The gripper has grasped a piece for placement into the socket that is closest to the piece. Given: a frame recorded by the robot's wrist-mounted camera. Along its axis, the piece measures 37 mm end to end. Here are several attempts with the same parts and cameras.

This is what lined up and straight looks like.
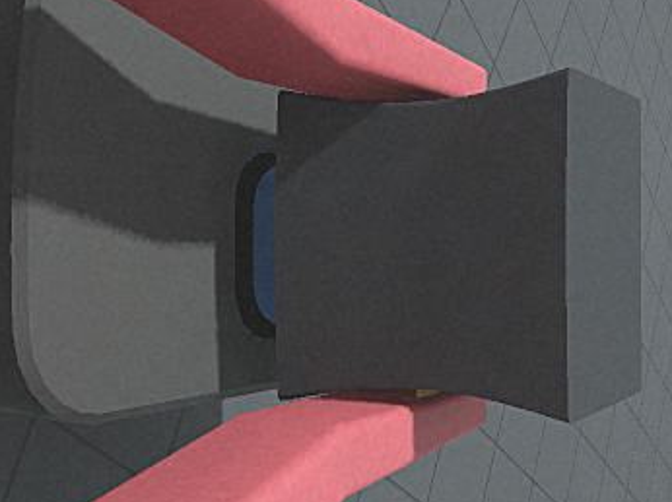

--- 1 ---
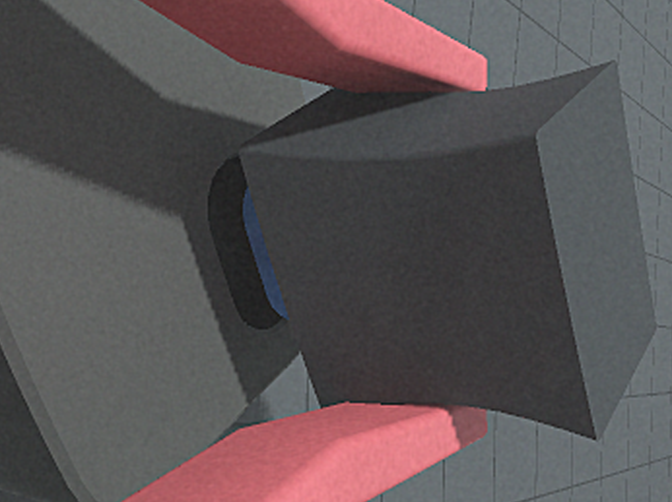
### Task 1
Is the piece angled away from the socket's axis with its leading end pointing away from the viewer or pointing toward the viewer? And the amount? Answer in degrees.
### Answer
0.0°

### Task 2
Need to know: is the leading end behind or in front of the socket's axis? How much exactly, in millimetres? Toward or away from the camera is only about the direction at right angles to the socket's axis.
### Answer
In front, 1 mm

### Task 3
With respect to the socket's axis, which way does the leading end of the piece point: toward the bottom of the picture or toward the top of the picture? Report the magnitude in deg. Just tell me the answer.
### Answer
0.0°

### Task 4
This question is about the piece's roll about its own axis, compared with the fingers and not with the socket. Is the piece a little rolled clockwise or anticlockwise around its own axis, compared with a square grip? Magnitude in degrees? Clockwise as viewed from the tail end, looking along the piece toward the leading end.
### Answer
Anticlockwise, 26.8°

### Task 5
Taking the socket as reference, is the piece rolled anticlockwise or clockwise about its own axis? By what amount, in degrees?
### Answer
0.0°
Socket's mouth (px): [256, 244]
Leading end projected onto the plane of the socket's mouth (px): [253, 243]
